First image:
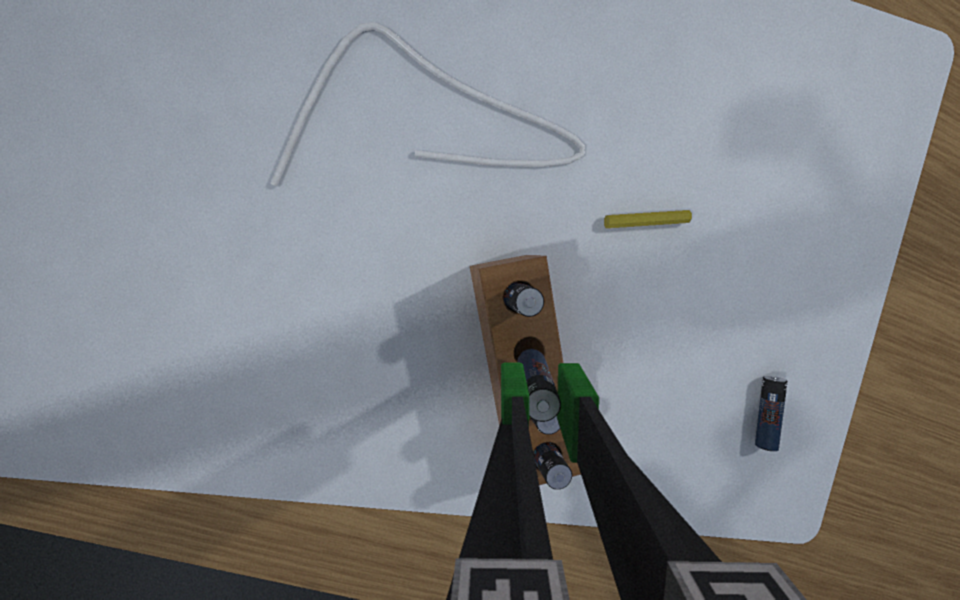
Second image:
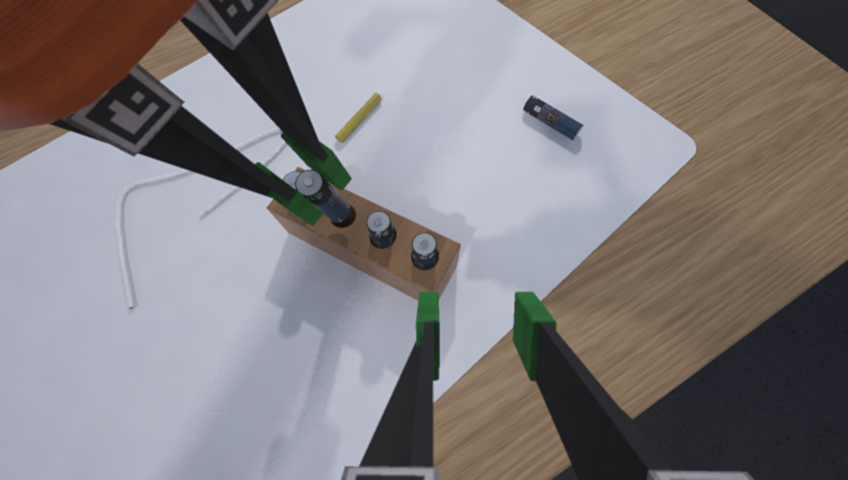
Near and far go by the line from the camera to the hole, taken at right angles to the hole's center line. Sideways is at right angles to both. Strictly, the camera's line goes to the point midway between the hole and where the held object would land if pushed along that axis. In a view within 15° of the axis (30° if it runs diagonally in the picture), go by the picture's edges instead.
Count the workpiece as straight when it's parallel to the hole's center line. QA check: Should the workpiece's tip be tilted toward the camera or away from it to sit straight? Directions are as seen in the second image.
The tip should be tilted 7.8° toward the camera.
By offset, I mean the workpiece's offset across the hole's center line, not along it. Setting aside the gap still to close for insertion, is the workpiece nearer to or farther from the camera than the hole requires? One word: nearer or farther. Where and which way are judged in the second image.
nearer
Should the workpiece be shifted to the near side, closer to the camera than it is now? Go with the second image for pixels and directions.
No
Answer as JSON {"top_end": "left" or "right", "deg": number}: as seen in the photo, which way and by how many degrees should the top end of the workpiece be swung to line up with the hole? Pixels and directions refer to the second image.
{"top_end": "right", "deg": 7.3}
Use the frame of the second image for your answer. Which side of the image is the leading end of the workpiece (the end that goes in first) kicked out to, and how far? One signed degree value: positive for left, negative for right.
-7.3°
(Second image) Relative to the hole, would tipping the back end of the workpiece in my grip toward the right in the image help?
Yes
